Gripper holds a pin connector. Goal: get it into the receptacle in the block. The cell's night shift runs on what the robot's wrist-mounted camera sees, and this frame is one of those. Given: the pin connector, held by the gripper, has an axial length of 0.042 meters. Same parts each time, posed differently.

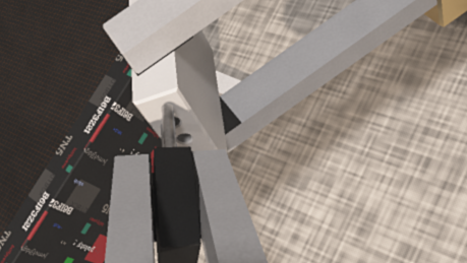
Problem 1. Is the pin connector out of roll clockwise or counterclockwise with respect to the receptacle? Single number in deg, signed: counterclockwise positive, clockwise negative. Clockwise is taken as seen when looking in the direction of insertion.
-26
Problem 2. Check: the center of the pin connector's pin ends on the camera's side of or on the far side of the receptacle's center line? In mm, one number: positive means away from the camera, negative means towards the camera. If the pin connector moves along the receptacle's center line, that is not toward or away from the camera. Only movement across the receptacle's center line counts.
-7
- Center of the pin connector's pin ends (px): [166, 116]
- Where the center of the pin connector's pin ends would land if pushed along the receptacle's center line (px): [166, 114]

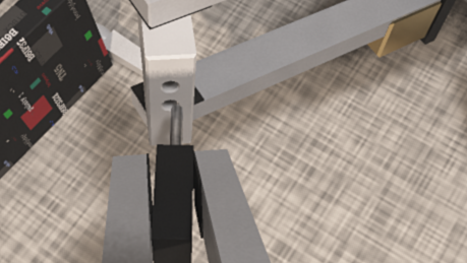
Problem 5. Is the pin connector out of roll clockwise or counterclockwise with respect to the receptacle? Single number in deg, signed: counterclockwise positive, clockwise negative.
+1
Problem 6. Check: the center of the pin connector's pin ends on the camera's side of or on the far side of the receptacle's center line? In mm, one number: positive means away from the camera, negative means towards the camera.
+5
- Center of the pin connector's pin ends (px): [177, 119]
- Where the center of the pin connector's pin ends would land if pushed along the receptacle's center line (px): [175, 106]

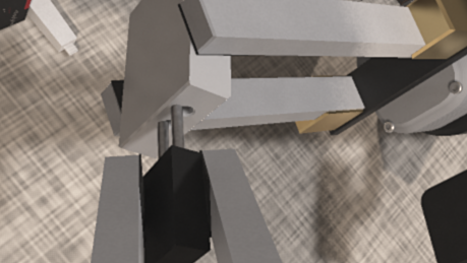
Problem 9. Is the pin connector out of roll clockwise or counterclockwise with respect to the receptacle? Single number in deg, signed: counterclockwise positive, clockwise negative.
+3
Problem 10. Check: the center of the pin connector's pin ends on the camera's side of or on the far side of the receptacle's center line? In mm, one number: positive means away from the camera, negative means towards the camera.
-2
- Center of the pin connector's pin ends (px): [169, 116]
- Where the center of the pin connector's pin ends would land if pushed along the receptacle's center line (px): [169, 112]

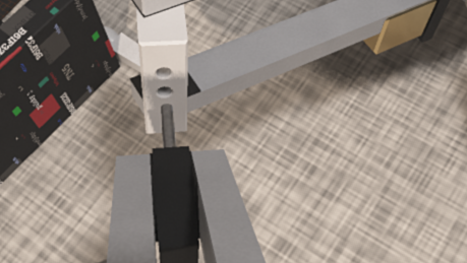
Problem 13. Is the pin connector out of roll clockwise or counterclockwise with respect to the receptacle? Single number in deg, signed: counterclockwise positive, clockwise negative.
0
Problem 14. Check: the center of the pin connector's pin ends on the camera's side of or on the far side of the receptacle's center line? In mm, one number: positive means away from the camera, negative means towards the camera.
0
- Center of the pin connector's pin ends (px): [166, 116]
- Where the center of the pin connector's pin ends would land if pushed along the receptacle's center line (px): [164, 83]

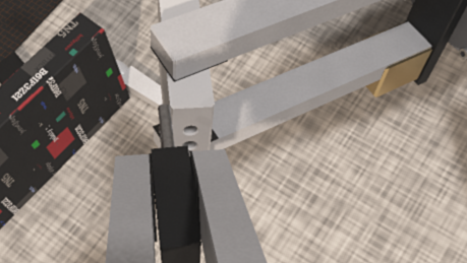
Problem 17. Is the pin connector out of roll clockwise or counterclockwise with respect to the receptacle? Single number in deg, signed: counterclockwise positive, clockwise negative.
+1
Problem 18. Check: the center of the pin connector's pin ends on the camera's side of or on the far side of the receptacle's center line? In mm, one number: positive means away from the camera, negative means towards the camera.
-22
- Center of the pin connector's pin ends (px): [164, 116]
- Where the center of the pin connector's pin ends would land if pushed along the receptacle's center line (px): [162, 94]

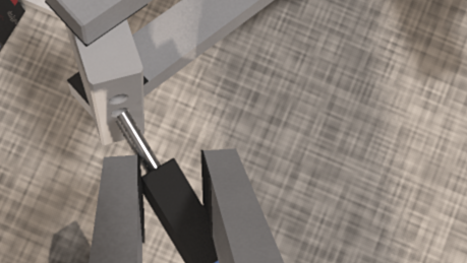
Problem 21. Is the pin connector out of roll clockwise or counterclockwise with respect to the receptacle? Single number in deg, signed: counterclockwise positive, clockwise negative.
0
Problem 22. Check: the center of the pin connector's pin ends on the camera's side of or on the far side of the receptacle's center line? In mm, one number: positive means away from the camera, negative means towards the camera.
0
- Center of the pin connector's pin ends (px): [121, 116]
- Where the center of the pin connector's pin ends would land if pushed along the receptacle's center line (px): [118, 106]

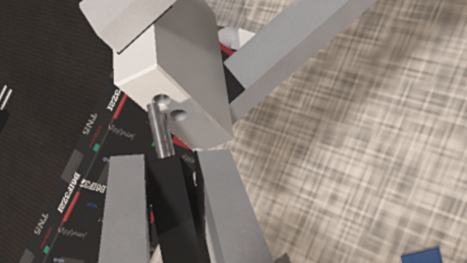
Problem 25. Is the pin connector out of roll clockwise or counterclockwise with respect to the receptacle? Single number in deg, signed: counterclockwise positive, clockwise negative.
-18
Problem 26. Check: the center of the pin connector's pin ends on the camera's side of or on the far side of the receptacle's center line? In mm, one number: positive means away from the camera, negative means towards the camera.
-2
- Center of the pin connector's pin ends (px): [156, 110]
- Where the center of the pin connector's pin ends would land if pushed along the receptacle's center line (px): [156, 104]

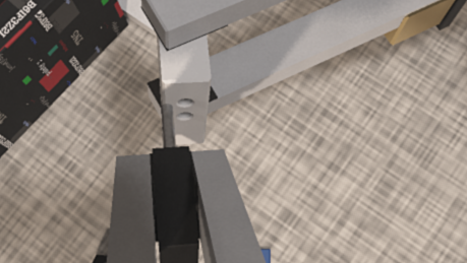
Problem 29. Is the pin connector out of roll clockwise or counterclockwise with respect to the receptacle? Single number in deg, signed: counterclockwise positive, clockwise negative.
0
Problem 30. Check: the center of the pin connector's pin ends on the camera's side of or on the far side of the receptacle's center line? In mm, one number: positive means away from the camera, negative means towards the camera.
-6
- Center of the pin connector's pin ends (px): [166, 116]
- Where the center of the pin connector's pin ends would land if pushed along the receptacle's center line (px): [165, 100]
